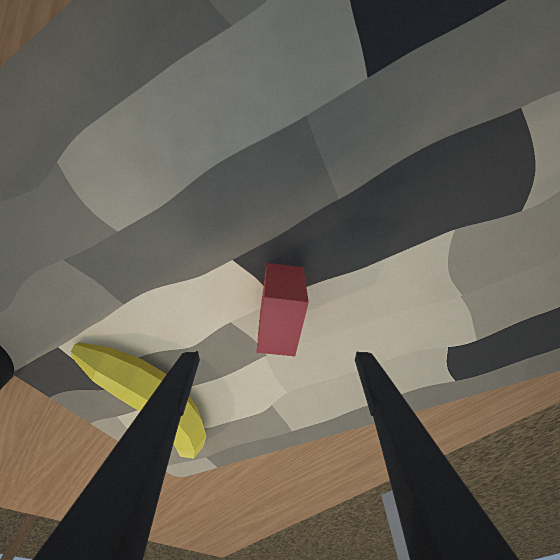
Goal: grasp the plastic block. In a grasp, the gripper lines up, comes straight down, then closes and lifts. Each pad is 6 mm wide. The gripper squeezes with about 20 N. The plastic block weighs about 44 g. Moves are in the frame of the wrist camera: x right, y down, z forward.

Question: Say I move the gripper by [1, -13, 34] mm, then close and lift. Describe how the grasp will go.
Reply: It's held firmly, and lifts cleanly.

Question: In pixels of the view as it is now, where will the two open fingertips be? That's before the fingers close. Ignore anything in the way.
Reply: [216, 319] and [342, 320]

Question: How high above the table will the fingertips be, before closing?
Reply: 37 mm
